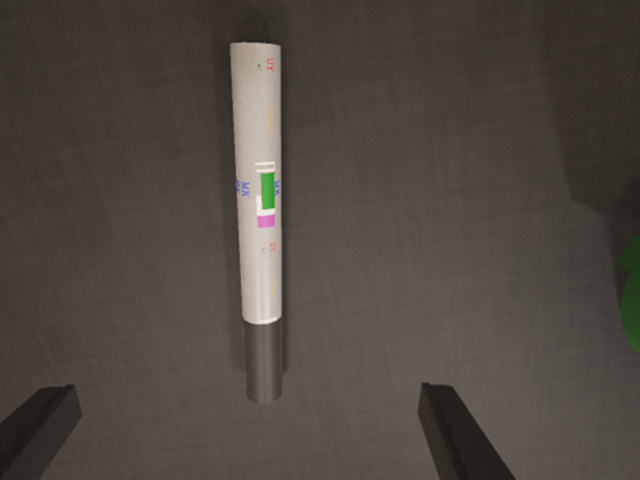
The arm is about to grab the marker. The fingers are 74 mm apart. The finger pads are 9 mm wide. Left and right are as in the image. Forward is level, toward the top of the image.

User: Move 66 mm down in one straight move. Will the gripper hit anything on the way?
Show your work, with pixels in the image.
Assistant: Path of the gripper's tip: [251, 398] to [275, 269]
Height above the table: 82 mm to 16 mm
Nothing is in the way.
Answer: No.
